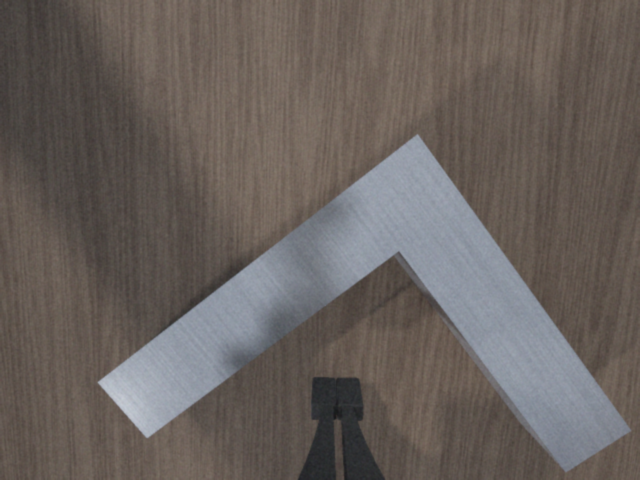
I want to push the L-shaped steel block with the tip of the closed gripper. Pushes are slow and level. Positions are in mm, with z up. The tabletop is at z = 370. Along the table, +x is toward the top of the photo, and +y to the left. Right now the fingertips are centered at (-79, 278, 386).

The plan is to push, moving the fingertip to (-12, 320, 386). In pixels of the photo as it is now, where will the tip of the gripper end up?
(234, 228)

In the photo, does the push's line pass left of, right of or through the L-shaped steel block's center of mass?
Left of it

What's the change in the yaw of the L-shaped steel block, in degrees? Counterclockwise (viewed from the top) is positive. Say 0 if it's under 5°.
-27

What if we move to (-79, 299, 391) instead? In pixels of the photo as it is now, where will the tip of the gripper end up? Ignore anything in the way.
(286, 390)
